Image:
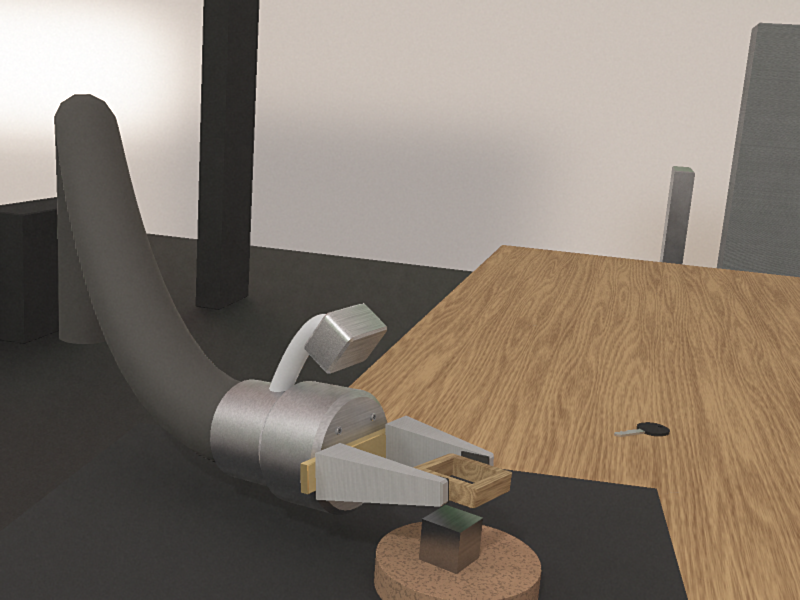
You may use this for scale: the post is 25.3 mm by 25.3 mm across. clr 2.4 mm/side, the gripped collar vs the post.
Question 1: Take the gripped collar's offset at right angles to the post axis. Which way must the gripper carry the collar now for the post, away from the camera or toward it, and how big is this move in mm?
Away from the camera, 3.3 mm.
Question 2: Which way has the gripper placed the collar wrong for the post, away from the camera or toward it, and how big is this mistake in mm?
Toward the camera, 3.3 mm.
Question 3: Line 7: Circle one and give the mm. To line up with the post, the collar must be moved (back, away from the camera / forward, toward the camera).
Back, away from the camera, 3.3 mm
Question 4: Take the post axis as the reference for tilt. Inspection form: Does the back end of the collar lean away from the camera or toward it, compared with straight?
The back end leans 4° away from the camera.
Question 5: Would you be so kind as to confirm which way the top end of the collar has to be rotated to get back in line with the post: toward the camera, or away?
Toward
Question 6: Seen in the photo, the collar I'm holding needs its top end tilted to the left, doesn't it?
Yes
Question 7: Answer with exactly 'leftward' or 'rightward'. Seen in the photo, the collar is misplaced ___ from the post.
rightward
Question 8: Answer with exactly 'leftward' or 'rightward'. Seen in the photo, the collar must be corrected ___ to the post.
leftward
